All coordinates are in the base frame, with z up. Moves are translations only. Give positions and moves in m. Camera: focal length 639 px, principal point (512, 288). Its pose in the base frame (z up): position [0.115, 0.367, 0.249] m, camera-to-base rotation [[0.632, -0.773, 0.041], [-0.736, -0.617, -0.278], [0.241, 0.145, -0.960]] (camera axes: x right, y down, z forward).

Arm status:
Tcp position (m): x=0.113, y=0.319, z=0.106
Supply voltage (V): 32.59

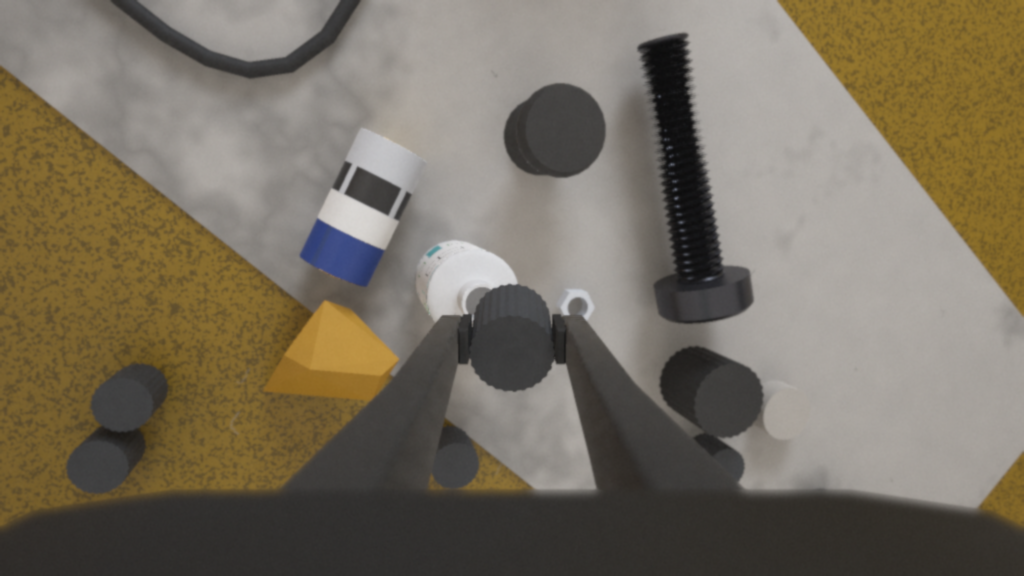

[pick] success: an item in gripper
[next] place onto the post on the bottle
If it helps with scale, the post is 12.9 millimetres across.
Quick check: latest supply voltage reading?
32.59 V
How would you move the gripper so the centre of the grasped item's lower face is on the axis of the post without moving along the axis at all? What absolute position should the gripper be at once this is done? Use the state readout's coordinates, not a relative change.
x=0.111, y=0.316, z=0.106
